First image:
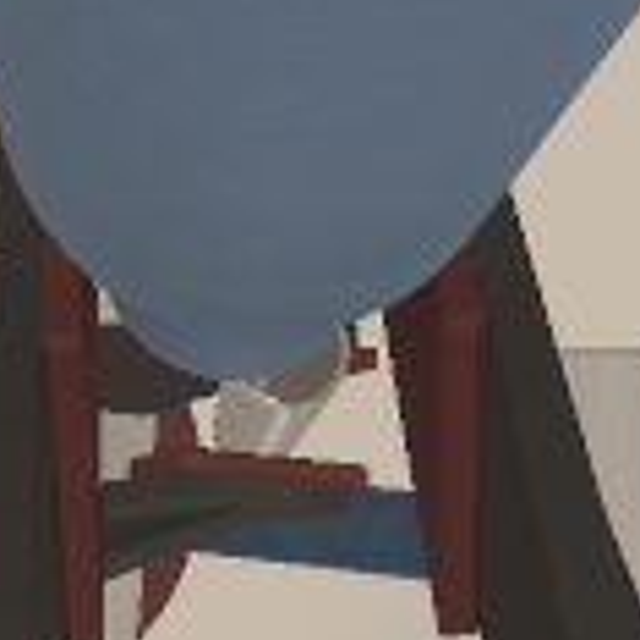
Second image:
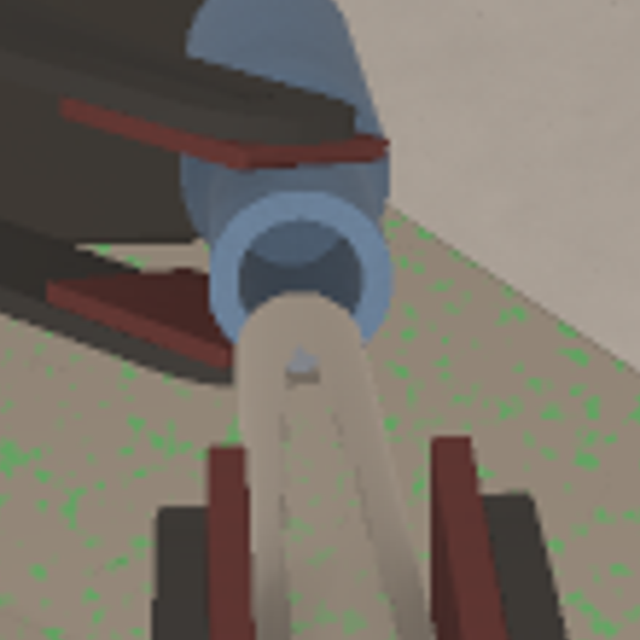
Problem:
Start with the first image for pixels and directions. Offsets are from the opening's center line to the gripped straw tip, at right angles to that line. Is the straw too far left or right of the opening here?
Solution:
right
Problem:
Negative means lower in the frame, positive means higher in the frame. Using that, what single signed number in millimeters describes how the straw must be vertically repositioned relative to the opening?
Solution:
+1.6 mm
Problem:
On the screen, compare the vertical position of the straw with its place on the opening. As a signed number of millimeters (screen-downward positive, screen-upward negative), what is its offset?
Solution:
+1.6 mm
